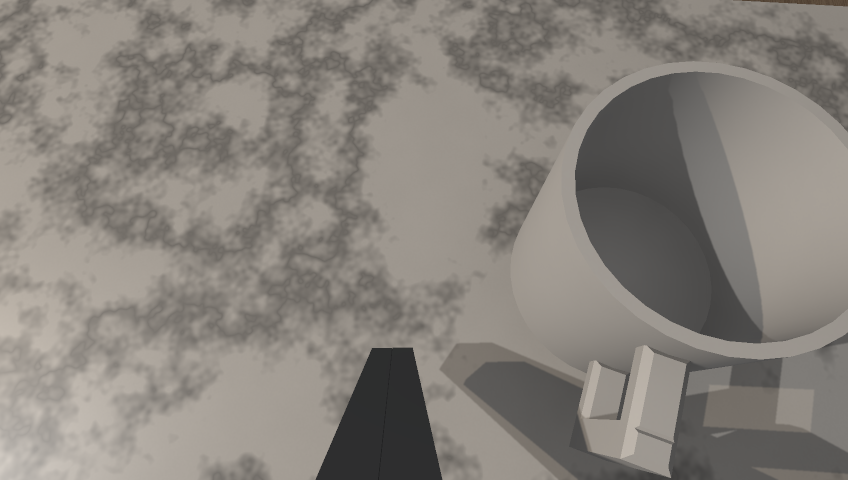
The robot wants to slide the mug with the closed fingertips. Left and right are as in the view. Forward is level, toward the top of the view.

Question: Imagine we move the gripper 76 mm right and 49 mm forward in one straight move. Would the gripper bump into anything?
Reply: Yes

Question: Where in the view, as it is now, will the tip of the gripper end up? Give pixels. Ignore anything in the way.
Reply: (606, 221)

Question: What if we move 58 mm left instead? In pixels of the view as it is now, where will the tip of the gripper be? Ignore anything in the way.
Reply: (216, 359)

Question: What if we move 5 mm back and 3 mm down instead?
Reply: (393, 375)

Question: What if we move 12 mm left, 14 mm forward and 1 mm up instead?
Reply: (358, 316)
